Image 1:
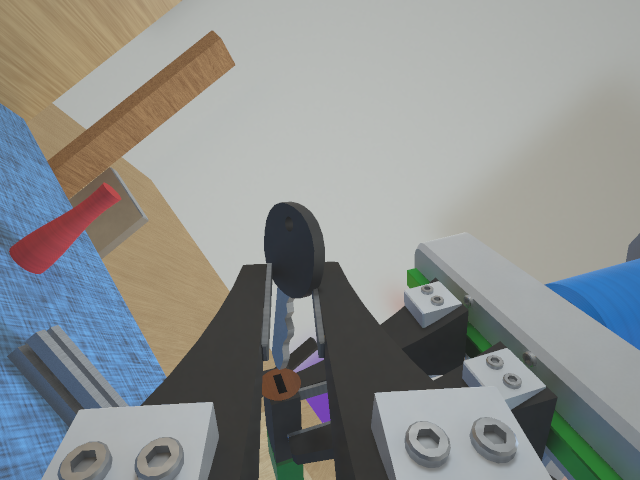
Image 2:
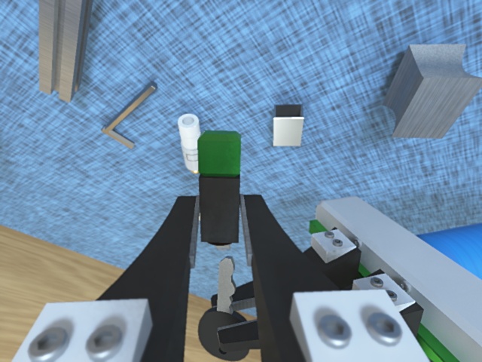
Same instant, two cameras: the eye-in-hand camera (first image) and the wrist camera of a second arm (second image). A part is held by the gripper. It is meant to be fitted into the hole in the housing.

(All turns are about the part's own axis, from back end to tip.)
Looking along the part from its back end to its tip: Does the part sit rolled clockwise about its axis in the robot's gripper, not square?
no
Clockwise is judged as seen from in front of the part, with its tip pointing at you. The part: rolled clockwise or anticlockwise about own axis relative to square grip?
clockwise
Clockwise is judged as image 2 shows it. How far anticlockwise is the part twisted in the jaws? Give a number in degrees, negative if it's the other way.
-31
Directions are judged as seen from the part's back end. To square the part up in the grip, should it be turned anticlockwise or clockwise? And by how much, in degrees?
31 degrees clockwise
